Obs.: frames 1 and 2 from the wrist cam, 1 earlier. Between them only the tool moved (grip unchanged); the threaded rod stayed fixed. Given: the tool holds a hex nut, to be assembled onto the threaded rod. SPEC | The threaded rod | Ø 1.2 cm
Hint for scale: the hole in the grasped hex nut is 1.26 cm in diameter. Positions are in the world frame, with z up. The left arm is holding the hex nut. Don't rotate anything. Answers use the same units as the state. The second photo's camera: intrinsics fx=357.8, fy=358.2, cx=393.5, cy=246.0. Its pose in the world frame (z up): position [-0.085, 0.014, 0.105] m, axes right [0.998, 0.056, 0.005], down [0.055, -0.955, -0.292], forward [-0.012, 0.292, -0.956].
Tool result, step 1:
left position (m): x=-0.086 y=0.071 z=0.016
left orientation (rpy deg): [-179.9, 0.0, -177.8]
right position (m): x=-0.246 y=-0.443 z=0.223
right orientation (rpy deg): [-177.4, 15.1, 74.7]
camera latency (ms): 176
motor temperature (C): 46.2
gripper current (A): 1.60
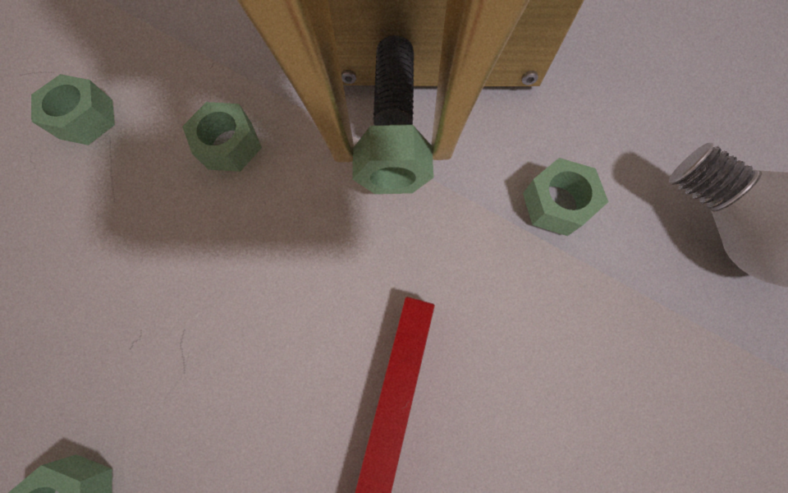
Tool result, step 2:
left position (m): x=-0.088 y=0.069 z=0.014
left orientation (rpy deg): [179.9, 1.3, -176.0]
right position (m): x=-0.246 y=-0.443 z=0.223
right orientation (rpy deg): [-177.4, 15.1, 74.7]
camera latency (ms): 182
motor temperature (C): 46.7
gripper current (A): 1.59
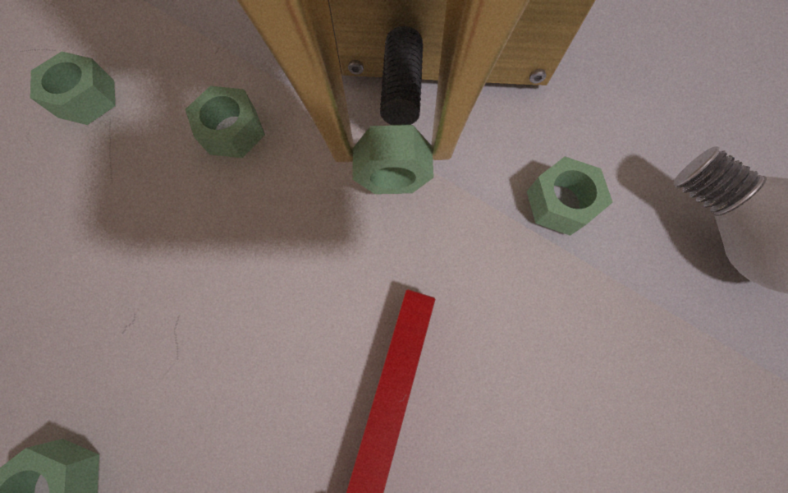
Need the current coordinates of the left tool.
x=-0.088 y=0.069 z=0.014
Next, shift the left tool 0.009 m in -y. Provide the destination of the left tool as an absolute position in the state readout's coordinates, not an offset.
x=-0.088 y=0.060 z=0.014
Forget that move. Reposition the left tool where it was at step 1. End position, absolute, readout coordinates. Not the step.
x=-0.086 y=0.071 z=0.016
